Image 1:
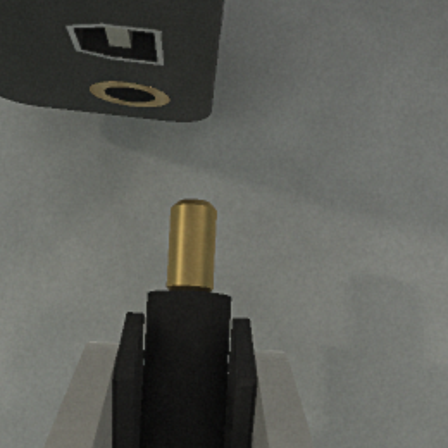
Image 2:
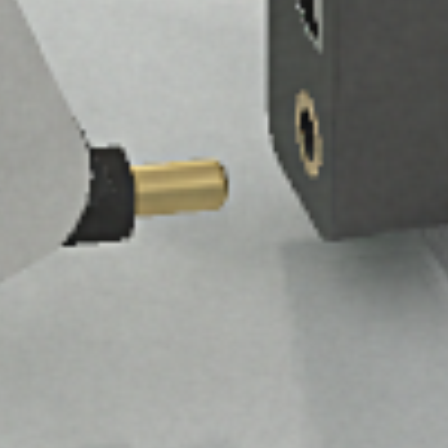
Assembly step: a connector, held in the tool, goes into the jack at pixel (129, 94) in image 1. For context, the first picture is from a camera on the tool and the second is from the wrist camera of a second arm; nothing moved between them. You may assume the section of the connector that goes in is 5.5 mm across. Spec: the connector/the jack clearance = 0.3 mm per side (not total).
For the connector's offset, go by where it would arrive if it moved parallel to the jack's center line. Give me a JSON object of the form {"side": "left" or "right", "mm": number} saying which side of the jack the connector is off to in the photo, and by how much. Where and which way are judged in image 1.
{"side": "right", "mm": 8.9}
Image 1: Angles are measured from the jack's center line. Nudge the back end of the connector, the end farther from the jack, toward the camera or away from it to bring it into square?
Away from it
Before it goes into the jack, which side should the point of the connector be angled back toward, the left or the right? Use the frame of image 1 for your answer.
It should be angled back toward the right.
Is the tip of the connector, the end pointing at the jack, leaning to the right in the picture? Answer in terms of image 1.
No
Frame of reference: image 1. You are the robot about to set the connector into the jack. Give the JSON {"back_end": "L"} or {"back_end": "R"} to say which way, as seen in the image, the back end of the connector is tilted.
{"back_end": "R"}
